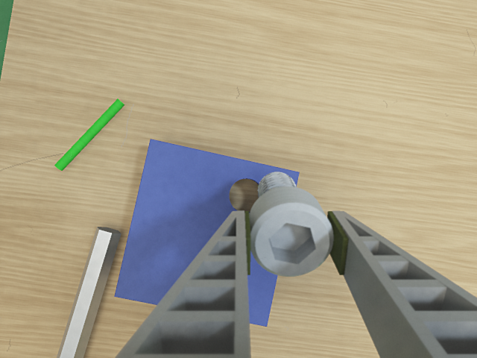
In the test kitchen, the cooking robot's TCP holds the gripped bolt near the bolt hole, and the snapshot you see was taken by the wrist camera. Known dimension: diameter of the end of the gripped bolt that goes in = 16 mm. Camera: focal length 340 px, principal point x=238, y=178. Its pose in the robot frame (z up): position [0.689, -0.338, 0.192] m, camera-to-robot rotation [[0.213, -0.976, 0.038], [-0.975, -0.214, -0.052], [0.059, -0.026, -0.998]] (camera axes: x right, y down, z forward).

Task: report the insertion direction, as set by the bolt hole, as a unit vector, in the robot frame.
[0.00, 0.00, -1.00]
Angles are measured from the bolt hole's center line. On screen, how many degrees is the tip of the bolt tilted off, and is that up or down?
21°, up
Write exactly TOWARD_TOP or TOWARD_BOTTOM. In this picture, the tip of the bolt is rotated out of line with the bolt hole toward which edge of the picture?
TOWARD_TOP
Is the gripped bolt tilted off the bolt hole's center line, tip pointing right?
yes
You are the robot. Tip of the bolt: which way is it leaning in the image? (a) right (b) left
a
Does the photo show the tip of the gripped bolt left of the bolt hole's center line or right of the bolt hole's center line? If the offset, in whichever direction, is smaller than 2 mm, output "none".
right
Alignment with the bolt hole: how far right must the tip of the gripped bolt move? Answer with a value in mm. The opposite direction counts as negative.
-9.8
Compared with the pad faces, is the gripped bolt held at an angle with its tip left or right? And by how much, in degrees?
0 degrees
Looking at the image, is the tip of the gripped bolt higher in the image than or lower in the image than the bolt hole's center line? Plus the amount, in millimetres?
higher, 3.4 mm
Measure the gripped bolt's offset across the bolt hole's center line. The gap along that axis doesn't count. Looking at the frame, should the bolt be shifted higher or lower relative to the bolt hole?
Lower
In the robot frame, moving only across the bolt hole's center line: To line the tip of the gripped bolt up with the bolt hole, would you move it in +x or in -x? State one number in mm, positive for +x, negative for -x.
-5.4
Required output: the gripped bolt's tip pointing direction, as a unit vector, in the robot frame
[0.36, 0.02, -0.93]
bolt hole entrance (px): x=246, y=195
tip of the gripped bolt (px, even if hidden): x=276, y=189
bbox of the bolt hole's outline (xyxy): [229, 178, 263, 213]
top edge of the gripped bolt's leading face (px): x=277, y=172
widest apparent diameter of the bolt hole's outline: 35 px
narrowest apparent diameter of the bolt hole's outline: 34 px
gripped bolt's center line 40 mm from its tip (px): x=290, y=237
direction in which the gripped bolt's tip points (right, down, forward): [0.00, -0.33, 0.94]
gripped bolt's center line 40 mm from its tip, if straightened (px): x=299, y=189
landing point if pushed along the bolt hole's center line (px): x=265, y=188
